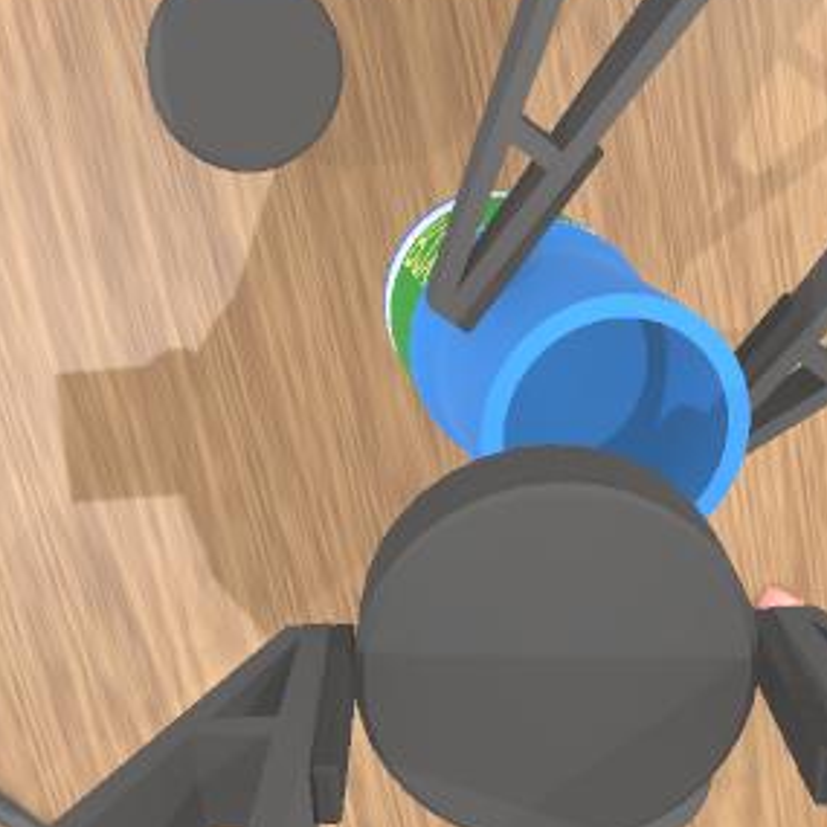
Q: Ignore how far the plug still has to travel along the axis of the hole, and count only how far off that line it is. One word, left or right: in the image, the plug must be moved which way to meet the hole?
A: right

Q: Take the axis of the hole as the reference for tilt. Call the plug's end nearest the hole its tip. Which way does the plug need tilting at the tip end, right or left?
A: Left

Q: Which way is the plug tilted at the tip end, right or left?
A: Right

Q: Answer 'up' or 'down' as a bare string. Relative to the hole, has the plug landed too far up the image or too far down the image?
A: down
